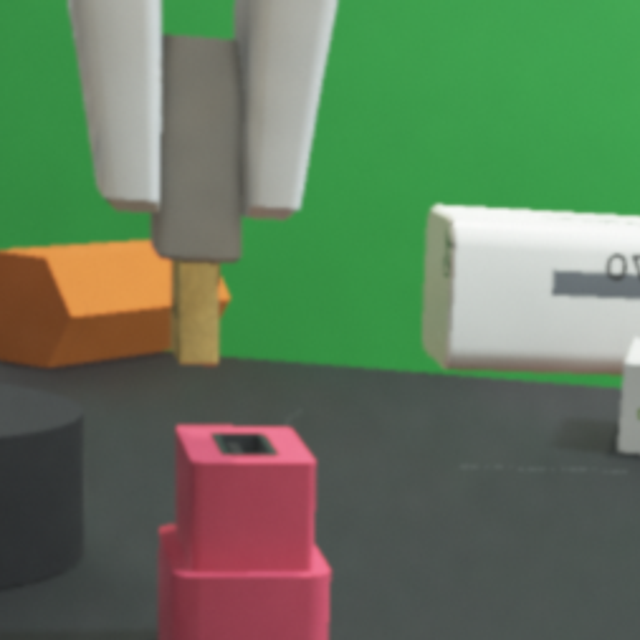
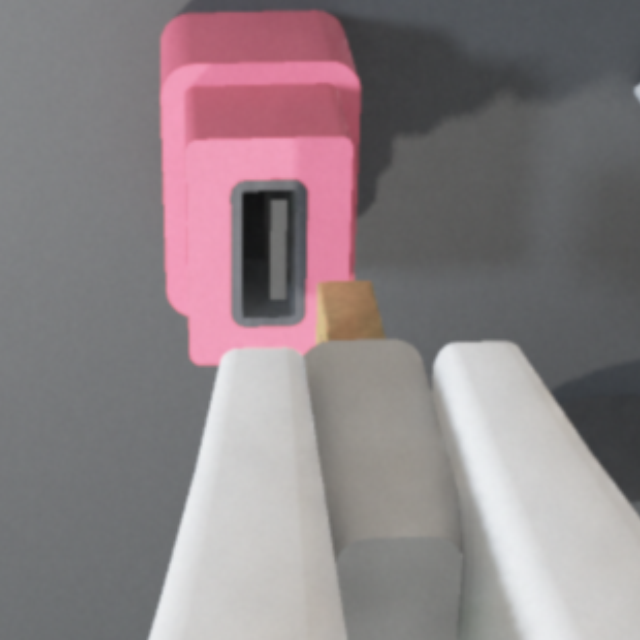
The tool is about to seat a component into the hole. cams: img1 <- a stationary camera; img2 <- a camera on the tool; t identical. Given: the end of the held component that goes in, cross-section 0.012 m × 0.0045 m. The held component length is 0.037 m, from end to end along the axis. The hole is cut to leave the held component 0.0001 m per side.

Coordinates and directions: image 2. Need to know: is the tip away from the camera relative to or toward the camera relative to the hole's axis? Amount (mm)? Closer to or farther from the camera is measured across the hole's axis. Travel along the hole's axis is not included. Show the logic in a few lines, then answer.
Image 2: tip at [342, 343], hole at [268, 255]
Image 1: tip at [193, 356], hole at [244, 444]
Let g be the gap along the axis, d the offset away from image 2's camera, and s the offset to the right in image 2
s ≈ 5.0 mm
In image 2 it looks 8.2 mm out along the axis: 0.44 g + 0.9 d - 0.03 s = 8.2
In image 1 it looks 10.1 mm out along the axis: 0.98 g + 0.19 d - 0.05 s = 10.1
Solving: g = 9.7 mm, d = 4.5 mm
Answer: Away, 4.5 mm
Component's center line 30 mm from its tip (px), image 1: [196, 97]
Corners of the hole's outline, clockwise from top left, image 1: [218, 433], [257, 434], [271, 454], [229, 454]
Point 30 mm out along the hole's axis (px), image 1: [248, 188]
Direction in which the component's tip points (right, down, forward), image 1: [-0.08, 0.96, 0.27]
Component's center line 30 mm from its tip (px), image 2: [384, 554]
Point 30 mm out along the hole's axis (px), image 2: [292, 436]
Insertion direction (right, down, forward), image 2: [-0.03, -0.53, 0.85]
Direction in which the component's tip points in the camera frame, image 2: [-0.03, -0.53, 0.85]
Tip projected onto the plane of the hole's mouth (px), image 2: [332, 291]
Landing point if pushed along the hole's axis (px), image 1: [193, 437]
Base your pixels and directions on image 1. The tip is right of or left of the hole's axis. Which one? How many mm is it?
Left, 6.0 mm
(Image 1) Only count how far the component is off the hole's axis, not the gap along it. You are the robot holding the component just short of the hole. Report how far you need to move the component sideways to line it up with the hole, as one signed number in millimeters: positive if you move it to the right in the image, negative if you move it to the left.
+6.0 mm
